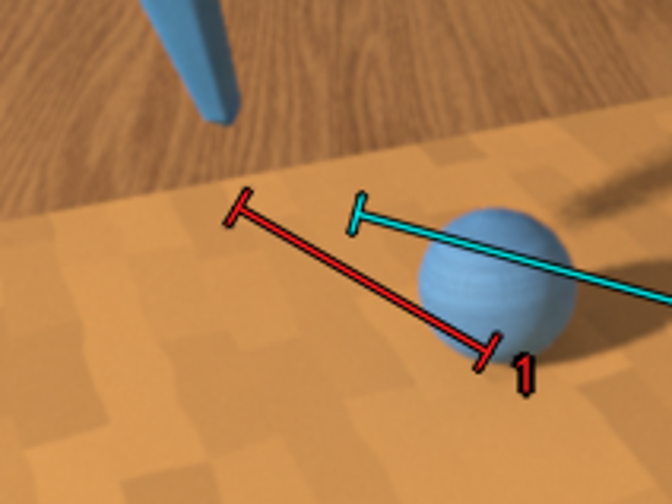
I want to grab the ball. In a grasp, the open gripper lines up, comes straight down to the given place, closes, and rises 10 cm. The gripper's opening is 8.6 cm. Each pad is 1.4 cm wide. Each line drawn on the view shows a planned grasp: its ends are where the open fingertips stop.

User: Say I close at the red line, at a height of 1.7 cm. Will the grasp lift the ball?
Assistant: No
